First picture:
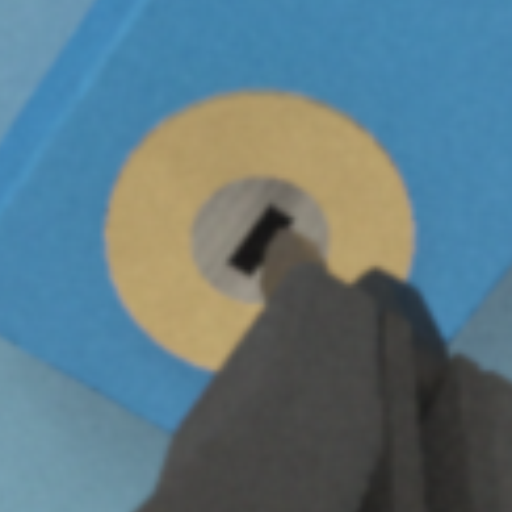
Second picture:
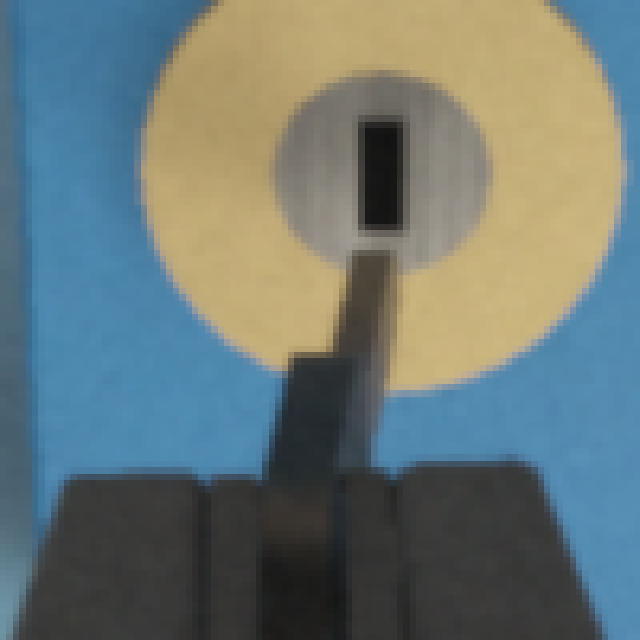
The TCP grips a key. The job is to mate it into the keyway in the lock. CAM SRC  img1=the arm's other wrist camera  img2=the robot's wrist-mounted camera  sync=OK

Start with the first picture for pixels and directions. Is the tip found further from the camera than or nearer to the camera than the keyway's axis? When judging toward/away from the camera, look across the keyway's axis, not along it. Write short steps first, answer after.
The first picture: tip at (284, 243), keyway at (260, 241)
The second picture: tip at (379, 277), keyway at (382, 175)
Let g be the gap along the axis, d the offset away from the first picture's camera, and s the offset to the right in the first picture
s ≈ 2.1 mm
In the first picture it looks 0.3 mm out along the axis: 0.4 g + 0.92 d - 0.01 s = 0.3
In the second picture it looks 5.6 mm out along the axis: 0.38 g - 0.73 d + 0.57 s = 5.6
Solving: g = 6.7 mm, d = -2.6 mm
Answer: nearer
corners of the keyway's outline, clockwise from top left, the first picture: (269, 202), (295, 219), (251, 278), (225, 262)
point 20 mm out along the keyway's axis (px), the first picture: (266, 338)
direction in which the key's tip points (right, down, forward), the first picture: [-0.18, -0.46, 0.87]
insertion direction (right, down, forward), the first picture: [-0.07, -0.47, 0.88]
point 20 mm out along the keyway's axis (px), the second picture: (380, 322)
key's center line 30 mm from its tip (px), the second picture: (319, 567)
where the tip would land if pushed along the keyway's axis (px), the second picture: (380, 229)
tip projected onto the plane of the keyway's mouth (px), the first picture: (282, 213)
